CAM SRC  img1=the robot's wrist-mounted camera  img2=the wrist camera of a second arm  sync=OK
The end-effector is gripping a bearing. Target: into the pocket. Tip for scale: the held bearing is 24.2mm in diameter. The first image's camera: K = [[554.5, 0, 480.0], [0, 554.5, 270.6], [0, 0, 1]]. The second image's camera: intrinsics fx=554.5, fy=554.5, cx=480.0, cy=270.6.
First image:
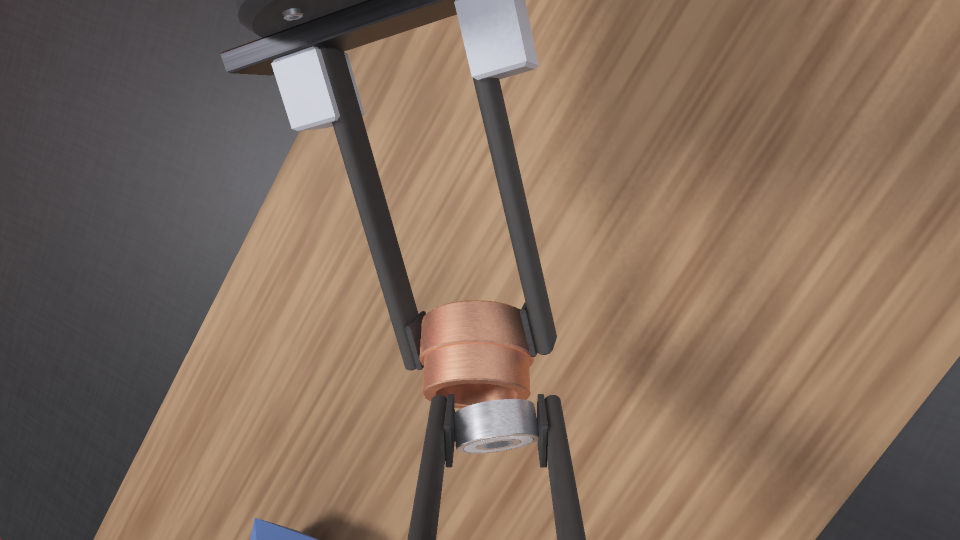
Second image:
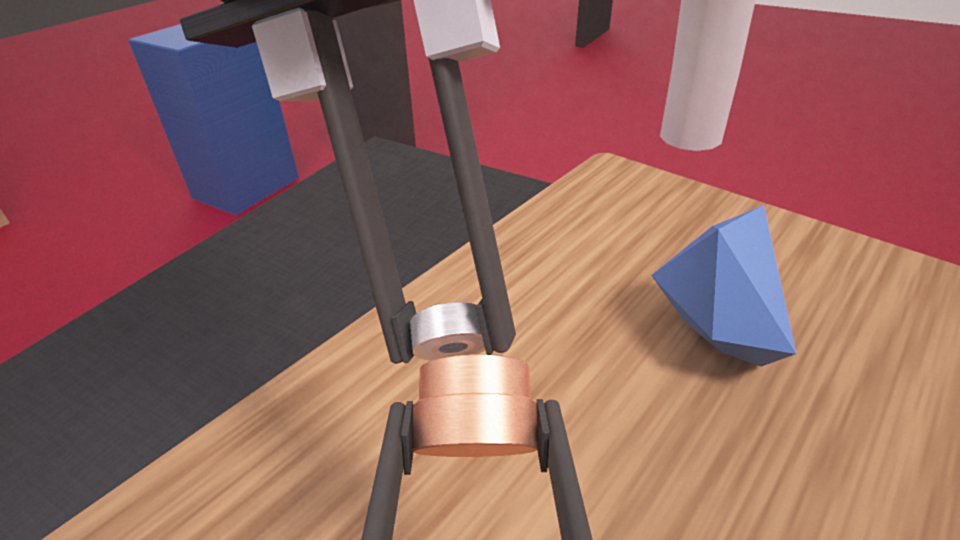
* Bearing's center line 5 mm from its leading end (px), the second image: [451, 332]
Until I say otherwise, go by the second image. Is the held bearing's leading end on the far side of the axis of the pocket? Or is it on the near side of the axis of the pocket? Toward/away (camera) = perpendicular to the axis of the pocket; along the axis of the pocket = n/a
Near side
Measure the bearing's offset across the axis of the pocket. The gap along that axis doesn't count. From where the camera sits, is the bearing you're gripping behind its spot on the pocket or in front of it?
In front
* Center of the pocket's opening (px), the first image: [476, 395]
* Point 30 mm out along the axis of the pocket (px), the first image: [475, 501]
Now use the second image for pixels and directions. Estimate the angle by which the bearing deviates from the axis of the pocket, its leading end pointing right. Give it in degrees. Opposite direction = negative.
7
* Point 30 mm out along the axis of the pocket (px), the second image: [473, 276]
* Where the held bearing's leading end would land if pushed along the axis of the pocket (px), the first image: [493, 391]
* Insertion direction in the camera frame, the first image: [0.01, -0.88, 0.48]
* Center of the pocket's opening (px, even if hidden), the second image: [474, 368]
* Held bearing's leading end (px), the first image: [493, 411]
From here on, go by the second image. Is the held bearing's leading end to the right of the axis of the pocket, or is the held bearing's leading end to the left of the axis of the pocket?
Left
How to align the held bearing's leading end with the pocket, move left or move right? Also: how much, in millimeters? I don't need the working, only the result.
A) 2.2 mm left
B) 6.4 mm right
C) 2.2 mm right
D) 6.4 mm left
B
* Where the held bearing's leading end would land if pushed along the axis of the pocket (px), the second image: [453, 366]
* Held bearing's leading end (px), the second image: [453, 347]
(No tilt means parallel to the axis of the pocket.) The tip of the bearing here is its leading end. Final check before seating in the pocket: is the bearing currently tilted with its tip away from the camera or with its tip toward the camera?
It is tilted with its tip 3° toward the camera.
